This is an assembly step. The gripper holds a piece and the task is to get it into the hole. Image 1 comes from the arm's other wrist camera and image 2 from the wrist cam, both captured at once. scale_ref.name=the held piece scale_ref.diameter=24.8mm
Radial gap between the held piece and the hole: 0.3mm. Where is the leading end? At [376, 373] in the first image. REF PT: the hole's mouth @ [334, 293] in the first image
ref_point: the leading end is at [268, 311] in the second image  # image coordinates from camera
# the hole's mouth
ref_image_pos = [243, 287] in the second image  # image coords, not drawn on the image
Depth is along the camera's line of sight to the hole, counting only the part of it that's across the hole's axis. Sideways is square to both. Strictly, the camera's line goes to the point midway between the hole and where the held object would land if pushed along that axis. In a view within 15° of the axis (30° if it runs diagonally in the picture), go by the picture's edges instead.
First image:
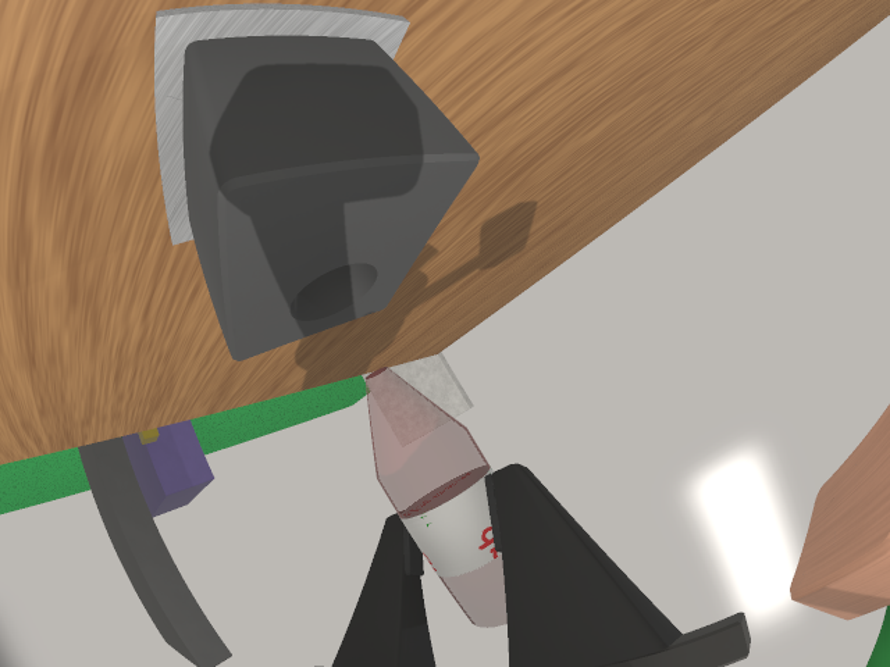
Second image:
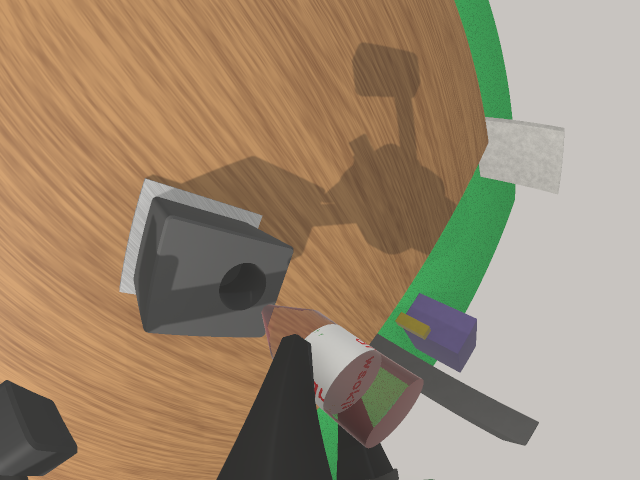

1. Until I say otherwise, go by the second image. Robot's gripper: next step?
It's lined up and straight, so slide it straight in.

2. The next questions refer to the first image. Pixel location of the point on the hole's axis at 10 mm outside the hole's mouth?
[351, 325]

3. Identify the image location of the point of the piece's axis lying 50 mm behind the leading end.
[480, 547]

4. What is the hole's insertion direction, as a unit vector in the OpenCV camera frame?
[-0.51, -0.84, 0.19]

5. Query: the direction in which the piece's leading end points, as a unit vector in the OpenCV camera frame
[-0.50, -0.84, 0.19]

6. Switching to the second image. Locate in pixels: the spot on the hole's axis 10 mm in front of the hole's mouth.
[252, 296]

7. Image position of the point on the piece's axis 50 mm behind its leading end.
[354, 384]

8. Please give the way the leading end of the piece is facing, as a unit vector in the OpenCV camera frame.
[-0.64, -0.28, 0.71]

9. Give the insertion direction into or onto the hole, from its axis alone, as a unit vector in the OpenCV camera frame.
[-0.64, -0.27, 0.72]

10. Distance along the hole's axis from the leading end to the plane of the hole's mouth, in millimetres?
23.9 mm

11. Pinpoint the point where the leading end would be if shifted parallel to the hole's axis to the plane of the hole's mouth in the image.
[243, 287]

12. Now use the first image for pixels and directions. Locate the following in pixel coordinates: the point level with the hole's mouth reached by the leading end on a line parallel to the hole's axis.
[334, 293]

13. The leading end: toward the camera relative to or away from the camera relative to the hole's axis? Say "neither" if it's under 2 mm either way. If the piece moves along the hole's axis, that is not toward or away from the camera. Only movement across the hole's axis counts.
neither
